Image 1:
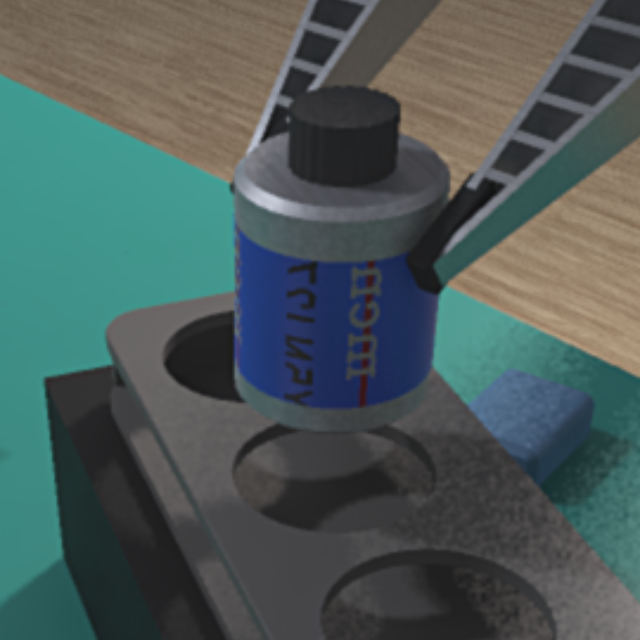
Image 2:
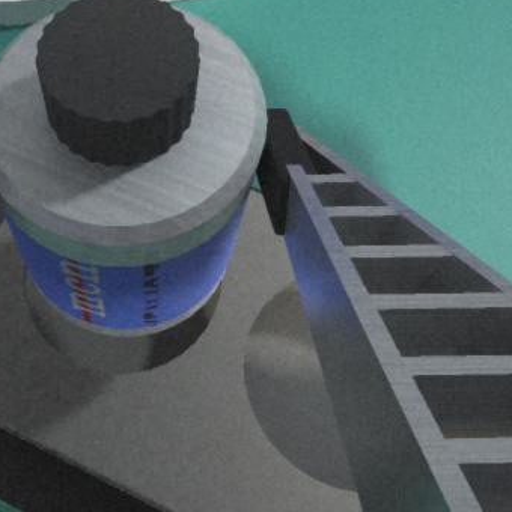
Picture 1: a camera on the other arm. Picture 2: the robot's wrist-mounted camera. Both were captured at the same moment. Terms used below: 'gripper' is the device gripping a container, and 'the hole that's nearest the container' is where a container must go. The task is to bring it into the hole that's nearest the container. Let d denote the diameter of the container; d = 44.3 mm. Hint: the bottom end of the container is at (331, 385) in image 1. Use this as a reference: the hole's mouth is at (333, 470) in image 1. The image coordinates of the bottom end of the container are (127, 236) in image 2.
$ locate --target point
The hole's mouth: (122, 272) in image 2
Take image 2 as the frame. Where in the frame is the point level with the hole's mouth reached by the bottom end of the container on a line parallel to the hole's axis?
(129, 272)
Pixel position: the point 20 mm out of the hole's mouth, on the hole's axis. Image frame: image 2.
(119, 241)
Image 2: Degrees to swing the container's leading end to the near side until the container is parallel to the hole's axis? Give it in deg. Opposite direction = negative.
0
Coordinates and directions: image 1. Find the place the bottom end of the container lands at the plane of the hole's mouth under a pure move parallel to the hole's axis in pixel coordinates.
(328, 467)
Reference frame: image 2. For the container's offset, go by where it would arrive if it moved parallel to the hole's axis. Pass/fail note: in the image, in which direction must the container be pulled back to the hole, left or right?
Left
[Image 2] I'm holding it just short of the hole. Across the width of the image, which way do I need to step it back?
To the left.
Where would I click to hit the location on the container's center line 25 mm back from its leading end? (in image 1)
(336, 286)
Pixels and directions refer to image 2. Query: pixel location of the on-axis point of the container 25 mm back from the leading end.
(124, 184)
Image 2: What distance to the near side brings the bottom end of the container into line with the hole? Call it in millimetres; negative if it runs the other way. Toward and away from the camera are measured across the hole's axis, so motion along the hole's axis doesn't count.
-0.2
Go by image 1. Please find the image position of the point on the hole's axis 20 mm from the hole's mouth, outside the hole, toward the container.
(336, 399)
